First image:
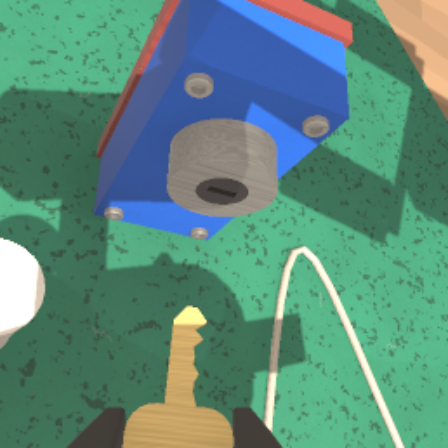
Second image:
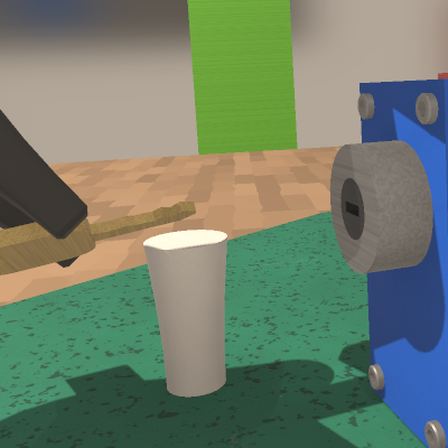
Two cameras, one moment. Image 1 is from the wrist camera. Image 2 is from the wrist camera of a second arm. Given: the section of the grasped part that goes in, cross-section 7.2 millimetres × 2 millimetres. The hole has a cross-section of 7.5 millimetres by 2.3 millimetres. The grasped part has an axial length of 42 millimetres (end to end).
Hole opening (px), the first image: [222, 191]
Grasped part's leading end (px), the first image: [192, 307]
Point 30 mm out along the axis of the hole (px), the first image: [217, 307]
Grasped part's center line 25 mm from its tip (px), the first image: [180, 428]
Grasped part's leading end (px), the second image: [194, 207]
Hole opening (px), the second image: [352, 208]
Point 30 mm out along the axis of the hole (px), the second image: [210, 225]
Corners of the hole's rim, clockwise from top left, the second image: [345, 200], [358, 206], [359, 217], [346, 211]
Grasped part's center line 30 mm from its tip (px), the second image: [39, 245]
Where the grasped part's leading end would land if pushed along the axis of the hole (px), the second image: [339, 192]
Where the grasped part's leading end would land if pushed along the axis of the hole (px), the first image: [199, 179]

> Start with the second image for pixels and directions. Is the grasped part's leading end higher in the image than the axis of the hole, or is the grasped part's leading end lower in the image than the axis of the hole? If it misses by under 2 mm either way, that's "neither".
Higher

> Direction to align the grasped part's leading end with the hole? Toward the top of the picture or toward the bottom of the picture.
Down

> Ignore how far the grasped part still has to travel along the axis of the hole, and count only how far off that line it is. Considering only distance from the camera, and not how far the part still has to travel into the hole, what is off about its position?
It is too far from the camera

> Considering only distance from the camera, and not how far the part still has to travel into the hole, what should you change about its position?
Move it closer to the camera

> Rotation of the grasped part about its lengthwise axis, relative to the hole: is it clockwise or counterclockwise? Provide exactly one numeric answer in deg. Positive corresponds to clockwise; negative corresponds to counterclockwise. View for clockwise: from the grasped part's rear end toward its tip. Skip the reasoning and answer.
-25

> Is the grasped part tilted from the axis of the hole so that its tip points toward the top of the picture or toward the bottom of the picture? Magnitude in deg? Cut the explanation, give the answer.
Up, 8 degrees

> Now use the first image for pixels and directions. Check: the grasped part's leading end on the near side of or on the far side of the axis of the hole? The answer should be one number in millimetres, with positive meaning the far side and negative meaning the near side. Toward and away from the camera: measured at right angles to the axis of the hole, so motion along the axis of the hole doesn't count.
-5.2

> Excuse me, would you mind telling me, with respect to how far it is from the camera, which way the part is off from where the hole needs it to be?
Too near the camera

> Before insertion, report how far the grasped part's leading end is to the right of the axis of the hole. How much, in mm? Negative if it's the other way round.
-5.6

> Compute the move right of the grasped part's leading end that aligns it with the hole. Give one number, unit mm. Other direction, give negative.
5.6
